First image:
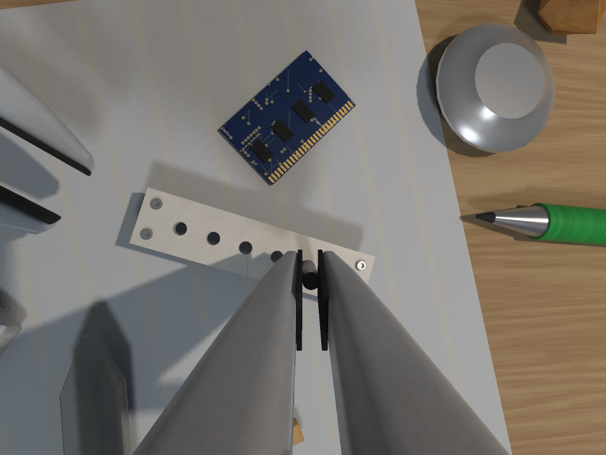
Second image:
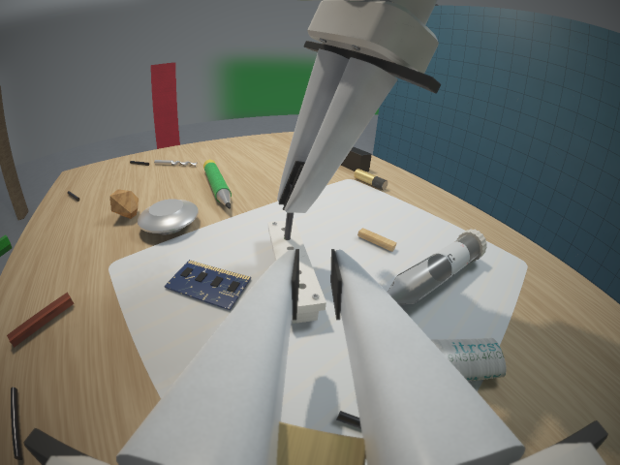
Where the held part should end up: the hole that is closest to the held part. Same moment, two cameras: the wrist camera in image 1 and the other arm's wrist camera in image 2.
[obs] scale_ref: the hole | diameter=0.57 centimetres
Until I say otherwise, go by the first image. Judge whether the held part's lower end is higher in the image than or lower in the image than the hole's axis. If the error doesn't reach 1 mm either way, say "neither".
neither
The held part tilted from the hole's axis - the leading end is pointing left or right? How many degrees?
right, 10°
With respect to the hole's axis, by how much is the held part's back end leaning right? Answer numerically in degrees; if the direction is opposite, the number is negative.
-10
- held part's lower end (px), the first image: [308, 266]
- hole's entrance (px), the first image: [308, 266]
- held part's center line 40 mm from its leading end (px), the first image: [310, 277]
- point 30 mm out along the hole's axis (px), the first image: [322, 273]
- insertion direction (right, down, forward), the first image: [-0.17, 0.01, 0.99]
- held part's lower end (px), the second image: [287, 236]
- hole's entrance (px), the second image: [287, 238]
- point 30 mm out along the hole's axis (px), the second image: [288, 204]
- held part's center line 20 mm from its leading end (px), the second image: [289, 216]
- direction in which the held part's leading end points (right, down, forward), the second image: [-0.15, 0.75, 0.64]
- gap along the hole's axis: 2 mm
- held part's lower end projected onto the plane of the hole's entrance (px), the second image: [287, 238]
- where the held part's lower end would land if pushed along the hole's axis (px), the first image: [308, 266]
